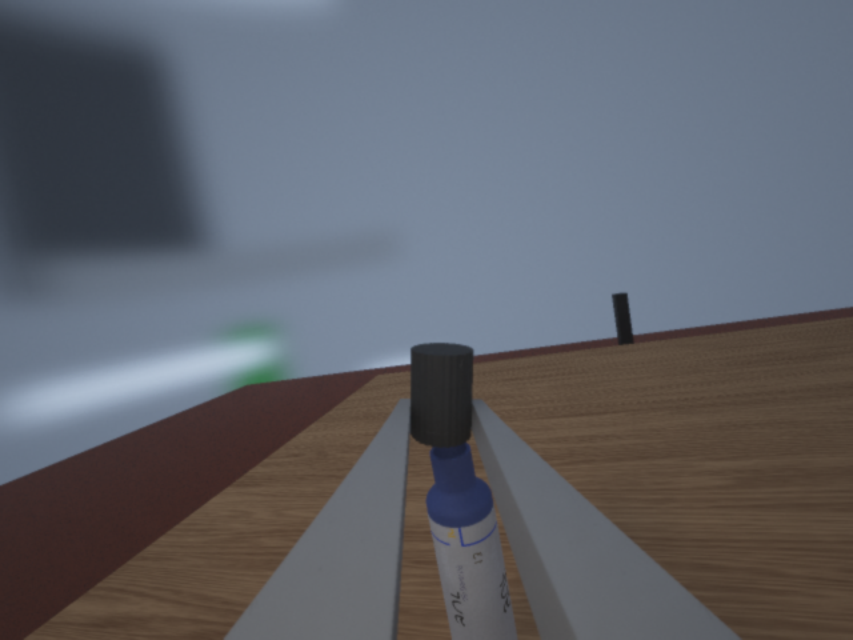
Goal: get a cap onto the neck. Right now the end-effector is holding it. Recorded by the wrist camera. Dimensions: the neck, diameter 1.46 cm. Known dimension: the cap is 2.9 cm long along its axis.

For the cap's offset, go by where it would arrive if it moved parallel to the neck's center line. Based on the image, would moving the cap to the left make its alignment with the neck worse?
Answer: Yes
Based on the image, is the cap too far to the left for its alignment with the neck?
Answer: Yes
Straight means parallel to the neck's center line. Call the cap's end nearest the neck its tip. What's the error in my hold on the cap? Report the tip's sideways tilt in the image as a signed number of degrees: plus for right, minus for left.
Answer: -10.9°
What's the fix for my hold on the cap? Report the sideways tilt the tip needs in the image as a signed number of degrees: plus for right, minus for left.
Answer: 10.9°
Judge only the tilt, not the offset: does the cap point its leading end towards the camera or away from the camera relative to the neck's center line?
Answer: away
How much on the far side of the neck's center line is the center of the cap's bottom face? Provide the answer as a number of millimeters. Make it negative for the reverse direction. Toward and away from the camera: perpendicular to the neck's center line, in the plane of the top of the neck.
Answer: -4
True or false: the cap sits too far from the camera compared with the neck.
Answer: False
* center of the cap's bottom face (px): (440, 432)
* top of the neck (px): (449, 449)
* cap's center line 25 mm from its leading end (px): (441, 360)
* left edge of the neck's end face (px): (429, 452)
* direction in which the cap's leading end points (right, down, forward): [-0.01, 0.99, 0.13]
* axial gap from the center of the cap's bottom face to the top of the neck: 8 mm
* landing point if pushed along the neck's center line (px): (445, 455)
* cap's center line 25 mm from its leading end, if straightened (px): (427, 360)
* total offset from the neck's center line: 4 mm
